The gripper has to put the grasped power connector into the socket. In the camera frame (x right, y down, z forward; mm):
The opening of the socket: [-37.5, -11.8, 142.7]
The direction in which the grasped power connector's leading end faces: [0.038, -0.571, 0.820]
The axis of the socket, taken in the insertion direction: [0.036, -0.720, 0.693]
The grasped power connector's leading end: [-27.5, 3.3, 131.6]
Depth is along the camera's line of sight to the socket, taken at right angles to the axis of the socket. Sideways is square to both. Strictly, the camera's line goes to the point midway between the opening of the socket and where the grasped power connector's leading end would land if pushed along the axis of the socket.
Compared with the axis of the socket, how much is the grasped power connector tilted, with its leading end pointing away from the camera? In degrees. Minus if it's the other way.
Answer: 10
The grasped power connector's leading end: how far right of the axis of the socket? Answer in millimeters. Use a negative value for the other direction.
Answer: 10.9
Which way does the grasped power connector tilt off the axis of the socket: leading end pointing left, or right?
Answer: right
